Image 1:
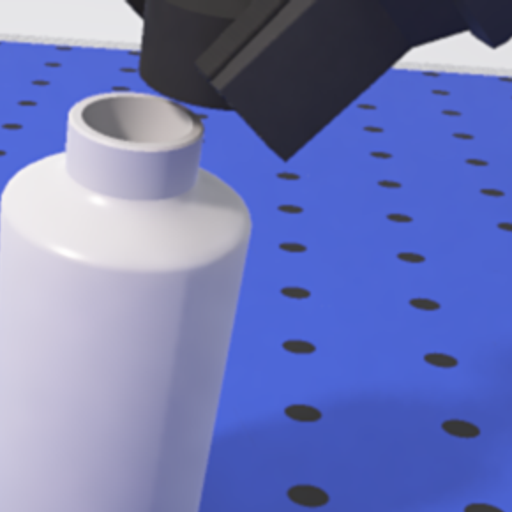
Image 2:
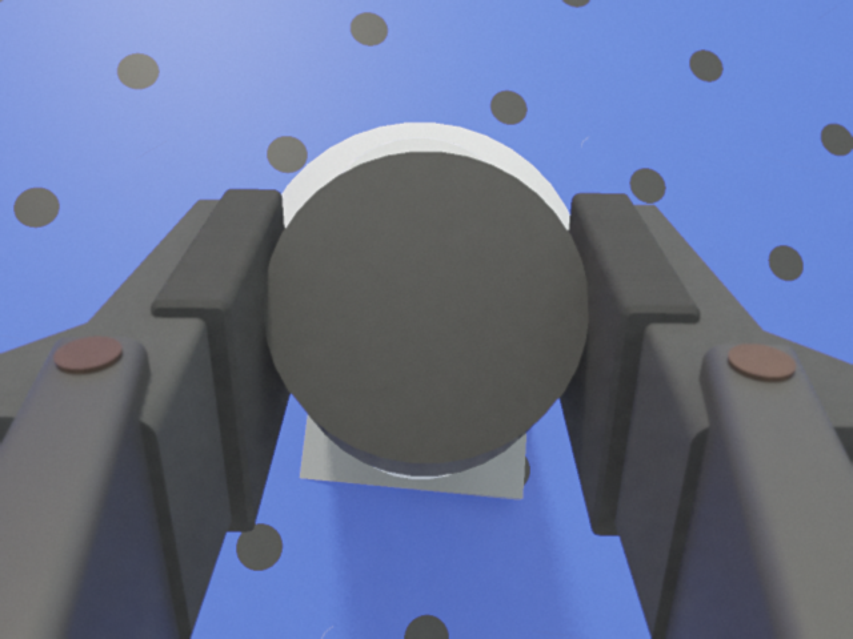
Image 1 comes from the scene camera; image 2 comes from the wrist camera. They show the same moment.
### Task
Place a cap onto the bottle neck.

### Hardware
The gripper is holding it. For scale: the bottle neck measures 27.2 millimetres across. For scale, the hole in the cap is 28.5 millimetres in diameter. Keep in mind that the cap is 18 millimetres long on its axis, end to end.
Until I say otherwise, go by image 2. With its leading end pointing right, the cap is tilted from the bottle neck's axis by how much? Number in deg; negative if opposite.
-1
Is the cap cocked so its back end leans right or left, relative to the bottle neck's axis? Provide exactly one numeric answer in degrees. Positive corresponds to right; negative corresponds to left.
1
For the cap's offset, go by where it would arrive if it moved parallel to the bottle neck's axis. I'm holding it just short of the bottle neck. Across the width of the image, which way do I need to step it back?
To the left.
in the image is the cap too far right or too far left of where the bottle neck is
too far right
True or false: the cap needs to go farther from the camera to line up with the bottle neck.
True
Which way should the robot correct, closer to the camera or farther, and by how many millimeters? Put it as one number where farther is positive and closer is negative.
+17.6 mm
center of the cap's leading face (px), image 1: (220, 78)
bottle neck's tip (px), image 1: (137, 118)
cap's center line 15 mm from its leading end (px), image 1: (231, 3)
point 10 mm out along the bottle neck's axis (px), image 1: (142, 70)
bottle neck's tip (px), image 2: (419, 225)
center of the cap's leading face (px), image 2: (424, 339)
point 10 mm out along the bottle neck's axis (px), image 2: (418, 196)
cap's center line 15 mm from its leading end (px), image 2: (426, 306)
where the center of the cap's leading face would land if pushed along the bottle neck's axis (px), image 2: (424, 351)
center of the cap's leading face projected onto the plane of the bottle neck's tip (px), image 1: (215, 111)
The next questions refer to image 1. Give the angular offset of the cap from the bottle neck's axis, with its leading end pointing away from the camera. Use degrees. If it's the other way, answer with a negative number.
-1
